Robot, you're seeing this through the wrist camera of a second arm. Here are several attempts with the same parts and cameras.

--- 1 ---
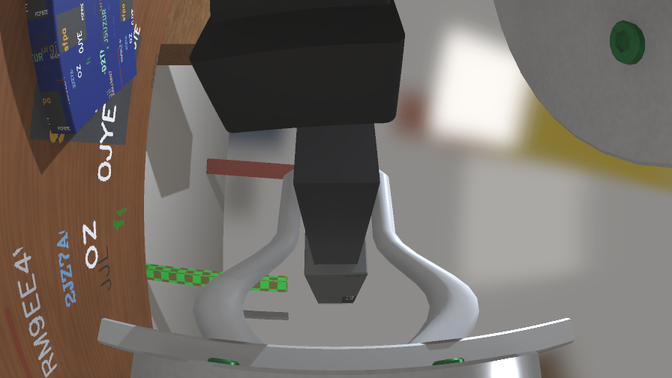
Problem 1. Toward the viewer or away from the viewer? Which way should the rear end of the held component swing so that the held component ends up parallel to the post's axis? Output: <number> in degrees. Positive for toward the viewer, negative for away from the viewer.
1
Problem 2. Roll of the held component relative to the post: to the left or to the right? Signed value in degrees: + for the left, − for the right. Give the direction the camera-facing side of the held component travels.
0
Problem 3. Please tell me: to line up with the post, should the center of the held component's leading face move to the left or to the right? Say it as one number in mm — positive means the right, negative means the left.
4.1
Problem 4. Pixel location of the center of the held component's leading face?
(310, 70)
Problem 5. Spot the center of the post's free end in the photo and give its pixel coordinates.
(336, 146)

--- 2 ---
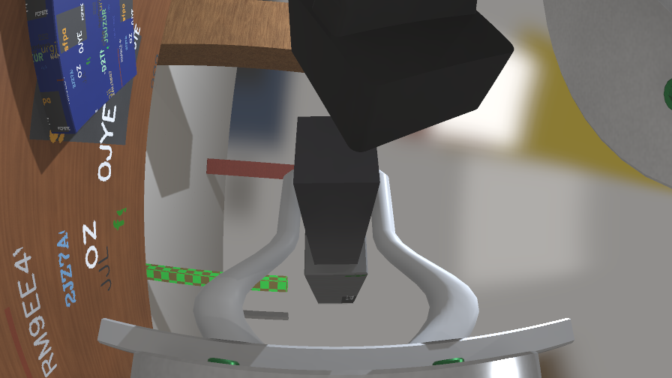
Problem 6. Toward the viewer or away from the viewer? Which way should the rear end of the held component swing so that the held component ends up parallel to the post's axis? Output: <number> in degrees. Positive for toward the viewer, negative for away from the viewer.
-3
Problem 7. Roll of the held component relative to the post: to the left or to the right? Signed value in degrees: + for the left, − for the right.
-25
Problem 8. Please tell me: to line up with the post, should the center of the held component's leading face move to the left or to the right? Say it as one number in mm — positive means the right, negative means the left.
-7.8
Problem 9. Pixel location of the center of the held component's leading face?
(384, 73)
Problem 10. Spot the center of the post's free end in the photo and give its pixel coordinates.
(336, 146)
